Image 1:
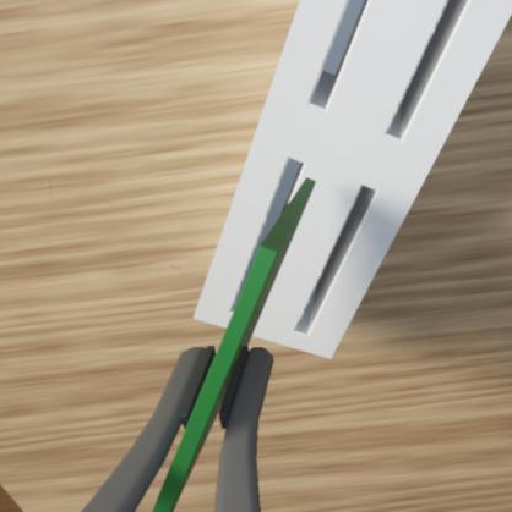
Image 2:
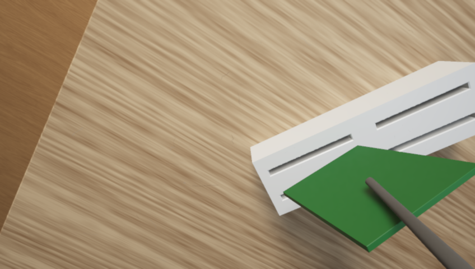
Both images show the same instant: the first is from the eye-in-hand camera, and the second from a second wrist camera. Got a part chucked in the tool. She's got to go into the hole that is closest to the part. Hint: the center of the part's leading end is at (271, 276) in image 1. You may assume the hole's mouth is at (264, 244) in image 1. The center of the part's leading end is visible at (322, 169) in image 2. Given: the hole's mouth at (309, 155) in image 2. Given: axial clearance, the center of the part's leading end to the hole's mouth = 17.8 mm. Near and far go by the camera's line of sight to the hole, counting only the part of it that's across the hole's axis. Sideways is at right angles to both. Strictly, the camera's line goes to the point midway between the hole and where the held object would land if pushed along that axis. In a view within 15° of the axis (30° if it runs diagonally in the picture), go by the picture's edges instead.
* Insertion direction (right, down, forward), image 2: [0.00, -0.30, 0.95]
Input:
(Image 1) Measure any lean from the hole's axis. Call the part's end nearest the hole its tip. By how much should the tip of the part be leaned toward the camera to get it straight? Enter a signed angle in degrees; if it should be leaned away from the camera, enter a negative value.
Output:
20°
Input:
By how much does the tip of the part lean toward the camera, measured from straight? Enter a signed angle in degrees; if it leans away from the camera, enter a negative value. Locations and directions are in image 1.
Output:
-20°
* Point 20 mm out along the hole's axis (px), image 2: (316, 166)
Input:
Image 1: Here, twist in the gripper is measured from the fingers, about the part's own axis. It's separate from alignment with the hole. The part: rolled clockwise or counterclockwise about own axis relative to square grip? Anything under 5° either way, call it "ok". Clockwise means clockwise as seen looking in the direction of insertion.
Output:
Clockwise
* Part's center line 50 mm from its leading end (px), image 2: (376, 188)
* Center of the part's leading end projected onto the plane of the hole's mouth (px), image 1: (281, 243)
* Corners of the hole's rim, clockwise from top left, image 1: (289, 158), (303, 164), (243, 316), (231, 312)
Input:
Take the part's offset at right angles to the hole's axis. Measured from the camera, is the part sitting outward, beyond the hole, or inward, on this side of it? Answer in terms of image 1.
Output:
Inward
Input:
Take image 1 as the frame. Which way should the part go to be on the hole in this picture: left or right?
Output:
left
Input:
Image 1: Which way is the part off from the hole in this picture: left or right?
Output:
right
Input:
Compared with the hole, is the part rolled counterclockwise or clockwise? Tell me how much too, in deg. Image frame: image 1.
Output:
Clockwise, 1°
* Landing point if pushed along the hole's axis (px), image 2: (315, 159)
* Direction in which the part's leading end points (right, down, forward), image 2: [-0.26, -0.07, 0.96]
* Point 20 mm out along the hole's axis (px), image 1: (251, 282)
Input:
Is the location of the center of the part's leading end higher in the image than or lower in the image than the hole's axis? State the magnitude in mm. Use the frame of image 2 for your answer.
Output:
Lower, 3.2 mm
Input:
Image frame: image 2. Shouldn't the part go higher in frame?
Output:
Yes
